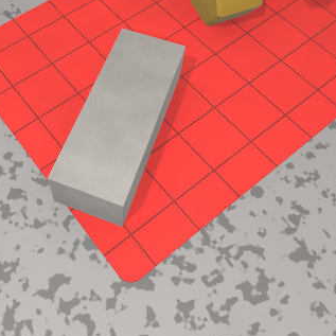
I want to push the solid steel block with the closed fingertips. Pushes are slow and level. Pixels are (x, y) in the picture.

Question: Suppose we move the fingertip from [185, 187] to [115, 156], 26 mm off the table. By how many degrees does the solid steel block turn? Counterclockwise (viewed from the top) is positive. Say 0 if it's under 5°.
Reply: -34
